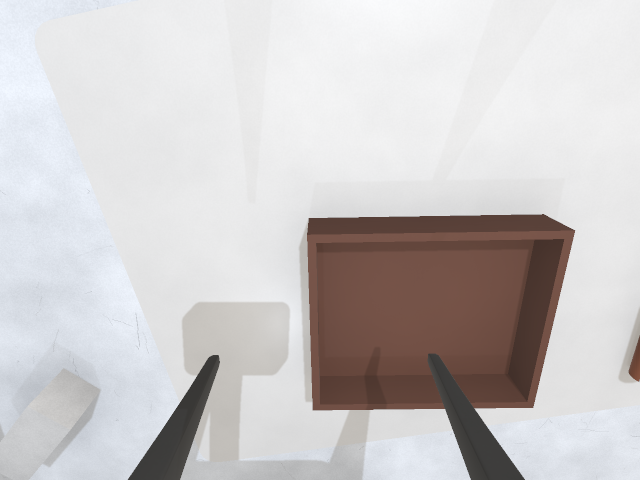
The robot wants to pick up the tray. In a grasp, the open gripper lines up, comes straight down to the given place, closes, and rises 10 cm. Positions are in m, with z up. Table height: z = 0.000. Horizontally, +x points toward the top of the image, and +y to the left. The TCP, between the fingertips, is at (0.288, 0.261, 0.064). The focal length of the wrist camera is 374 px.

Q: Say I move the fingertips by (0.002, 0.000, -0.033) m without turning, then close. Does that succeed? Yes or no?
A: No

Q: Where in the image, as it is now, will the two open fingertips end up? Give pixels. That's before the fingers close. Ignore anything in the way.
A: (236, 309) and (408, 307)
